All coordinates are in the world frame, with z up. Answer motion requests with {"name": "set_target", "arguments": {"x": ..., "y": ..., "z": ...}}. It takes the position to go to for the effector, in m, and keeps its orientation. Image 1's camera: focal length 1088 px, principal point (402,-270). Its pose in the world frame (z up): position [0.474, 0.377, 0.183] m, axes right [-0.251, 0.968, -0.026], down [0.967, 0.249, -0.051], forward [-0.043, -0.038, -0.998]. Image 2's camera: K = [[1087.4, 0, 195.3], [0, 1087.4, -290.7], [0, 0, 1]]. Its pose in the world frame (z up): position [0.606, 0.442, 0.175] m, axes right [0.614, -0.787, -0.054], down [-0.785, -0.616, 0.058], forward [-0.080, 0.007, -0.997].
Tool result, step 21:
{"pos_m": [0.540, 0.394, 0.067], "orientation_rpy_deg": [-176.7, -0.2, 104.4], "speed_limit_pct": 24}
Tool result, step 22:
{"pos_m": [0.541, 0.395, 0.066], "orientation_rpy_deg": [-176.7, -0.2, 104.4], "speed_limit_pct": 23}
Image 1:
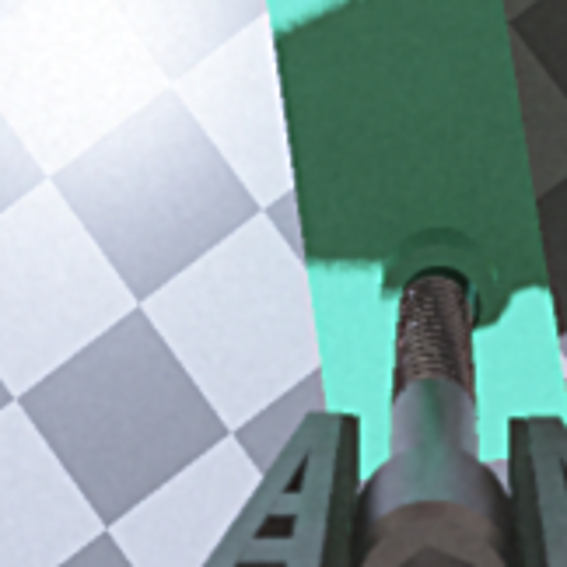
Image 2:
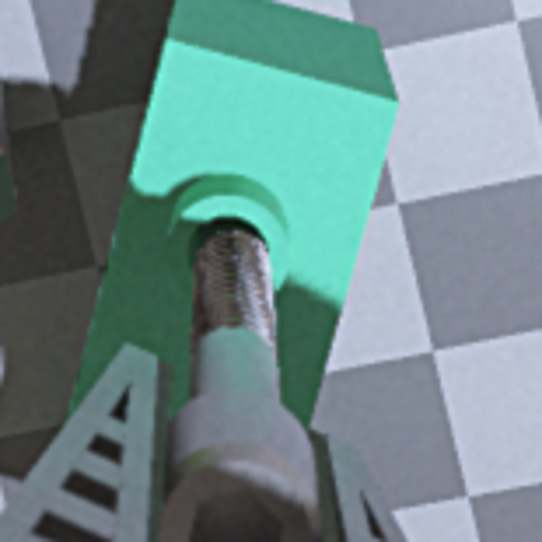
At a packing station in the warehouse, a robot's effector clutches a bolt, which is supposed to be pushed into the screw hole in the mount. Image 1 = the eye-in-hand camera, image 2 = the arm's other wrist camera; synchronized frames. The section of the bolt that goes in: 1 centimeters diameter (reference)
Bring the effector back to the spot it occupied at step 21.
{"name": "set_target", "arguments": {"x": 0.540, "y": 0.394, "z": 0.067}}

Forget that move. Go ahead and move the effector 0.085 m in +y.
{"name": "set_target", "arguments": {"x": 0.541, "y": 0.480, "z": 0.066}}

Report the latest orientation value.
[-176.7, -0.2, 104.4]

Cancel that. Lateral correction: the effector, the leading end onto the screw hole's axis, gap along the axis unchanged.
{"name": "set_target", "arguments": {"x": 0.541, "y": 0.396, "z": 0.066}}
